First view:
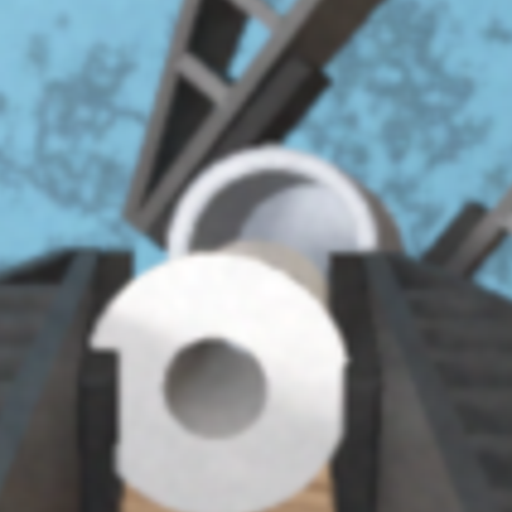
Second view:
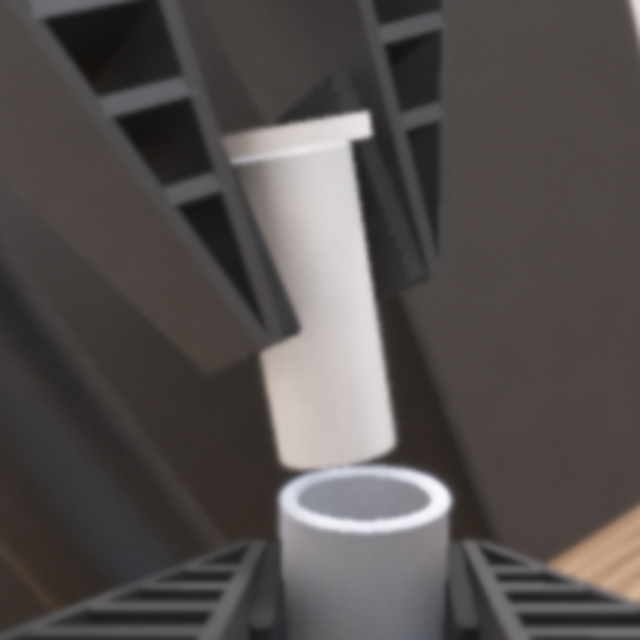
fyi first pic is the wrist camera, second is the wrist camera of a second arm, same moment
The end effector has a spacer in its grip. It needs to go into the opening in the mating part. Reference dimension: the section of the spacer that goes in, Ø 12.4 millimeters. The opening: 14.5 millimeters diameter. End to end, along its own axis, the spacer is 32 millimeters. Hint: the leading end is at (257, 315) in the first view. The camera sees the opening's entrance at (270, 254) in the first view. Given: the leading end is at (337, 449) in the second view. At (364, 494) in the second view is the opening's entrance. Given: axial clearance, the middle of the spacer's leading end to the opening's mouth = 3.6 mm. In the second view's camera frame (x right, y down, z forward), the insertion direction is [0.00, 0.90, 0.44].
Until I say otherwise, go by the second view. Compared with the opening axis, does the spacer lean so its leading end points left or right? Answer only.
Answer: right
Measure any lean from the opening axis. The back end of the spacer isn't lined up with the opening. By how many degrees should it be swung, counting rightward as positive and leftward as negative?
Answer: +9°
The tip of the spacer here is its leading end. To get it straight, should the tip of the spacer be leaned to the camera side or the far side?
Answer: Lean it 2° to the far side.
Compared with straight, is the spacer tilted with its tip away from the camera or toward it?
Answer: It's tilted with its tip toward the camera.
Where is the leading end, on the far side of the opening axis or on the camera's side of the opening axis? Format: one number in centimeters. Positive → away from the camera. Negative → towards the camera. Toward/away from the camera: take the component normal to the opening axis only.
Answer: 0.42
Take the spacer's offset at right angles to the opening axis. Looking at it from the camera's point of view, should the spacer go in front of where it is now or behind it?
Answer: front
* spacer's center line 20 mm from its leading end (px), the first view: (234, 355)
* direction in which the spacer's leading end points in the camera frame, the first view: [0.11, -0.14, 0.98]
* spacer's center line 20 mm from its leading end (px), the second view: (305, 260)
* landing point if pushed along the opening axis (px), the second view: (338, 480)
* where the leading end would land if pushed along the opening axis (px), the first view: (265, 314)
